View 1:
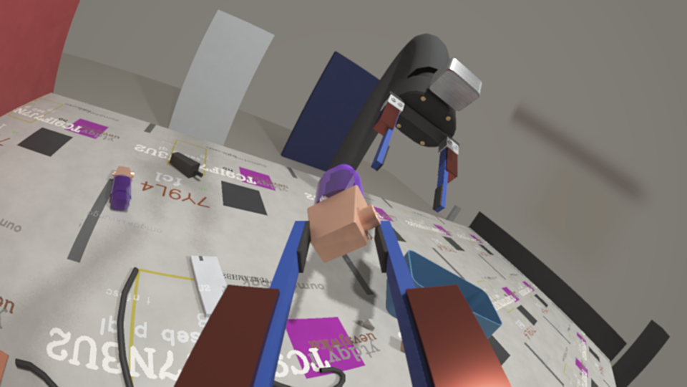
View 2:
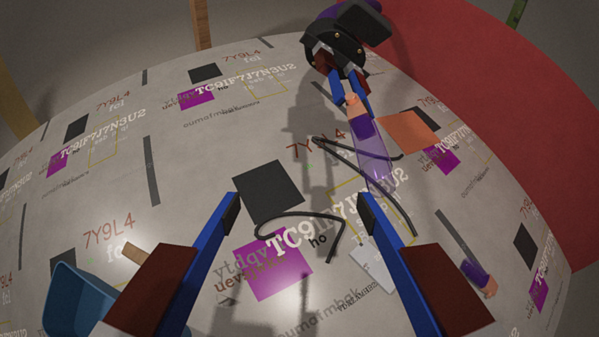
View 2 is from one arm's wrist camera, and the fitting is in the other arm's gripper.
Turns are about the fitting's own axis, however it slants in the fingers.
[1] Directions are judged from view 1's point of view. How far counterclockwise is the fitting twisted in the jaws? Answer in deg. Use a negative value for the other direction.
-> 27
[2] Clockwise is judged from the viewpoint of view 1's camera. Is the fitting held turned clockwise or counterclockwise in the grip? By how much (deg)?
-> Counterclockwise, 27°
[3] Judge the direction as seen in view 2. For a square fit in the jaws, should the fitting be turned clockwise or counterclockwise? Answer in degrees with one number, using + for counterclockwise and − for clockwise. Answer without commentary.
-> 27
